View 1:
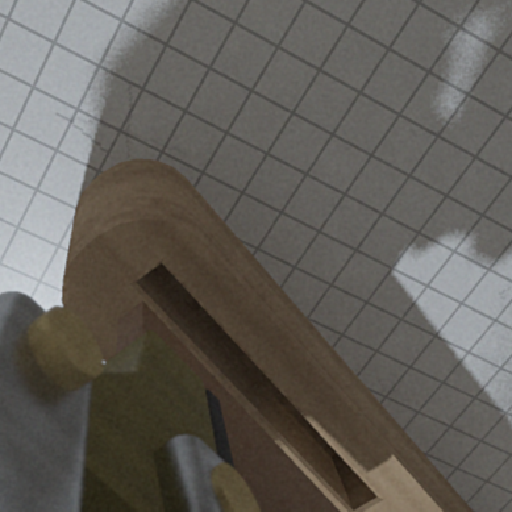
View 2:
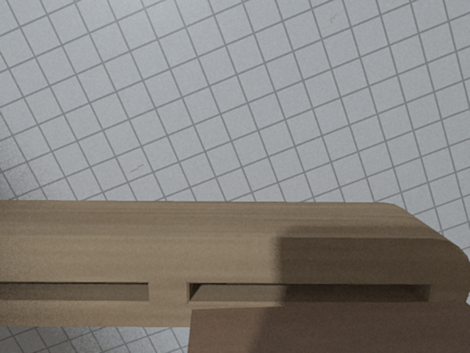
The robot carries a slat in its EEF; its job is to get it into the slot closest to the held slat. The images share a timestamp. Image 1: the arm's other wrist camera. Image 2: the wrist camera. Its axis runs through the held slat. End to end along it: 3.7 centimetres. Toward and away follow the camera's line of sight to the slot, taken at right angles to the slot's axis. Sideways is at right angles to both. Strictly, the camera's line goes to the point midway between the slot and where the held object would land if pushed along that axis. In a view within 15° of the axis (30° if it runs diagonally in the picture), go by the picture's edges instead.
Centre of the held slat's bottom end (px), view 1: x=262, y=449
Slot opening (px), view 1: x=266, y=399
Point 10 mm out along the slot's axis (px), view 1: x=280, y=440
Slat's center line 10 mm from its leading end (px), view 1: x=275, y=497
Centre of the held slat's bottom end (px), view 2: x=330, y=313
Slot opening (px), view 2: x=310, y=294
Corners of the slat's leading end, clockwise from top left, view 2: x=191, y=308, x=463, y=300, x=460, y=317, x=192, y=326
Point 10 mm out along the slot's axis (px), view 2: x=318, y=317
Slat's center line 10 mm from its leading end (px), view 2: x=345, y=342
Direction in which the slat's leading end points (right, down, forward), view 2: [-0.05, -0.23, 0.97]
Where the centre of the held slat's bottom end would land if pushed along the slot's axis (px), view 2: x=318, y=286
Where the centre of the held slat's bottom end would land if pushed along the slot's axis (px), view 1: x=248, y=399

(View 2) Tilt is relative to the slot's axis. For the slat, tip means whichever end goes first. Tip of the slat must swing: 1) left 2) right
2

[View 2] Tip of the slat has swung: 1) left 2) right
1

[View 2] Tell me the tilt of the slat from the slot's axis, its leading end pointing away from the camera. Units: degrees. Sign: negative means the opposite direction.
-2

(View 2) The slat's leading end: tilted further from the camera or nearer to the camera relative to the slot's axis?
Nearer

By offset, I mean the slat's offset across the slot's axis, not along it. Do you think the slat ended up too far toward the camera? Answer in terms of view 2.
Yes

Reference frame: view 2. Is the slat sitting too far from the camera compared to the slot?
No
